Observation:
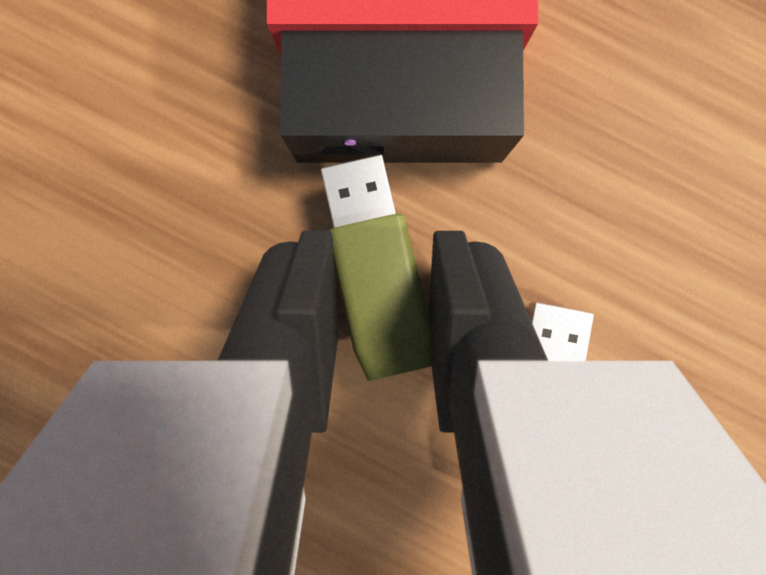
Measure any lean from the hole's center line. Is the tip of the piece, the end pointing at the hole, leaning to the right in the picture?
No
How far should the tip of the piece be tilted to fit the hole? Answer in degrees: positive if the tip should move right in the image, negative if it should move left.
+13°
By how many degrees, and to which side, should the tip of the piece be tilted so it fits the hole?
13° to the right
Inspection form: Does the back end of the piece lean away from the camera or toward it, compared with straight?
The back end leans 2° toward the camera.
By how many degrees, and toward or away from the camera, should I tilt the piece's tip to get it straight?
2 degrees, toward the camera.
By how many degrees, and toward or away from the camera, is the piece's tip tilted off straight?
2 degrees, away from the camera.
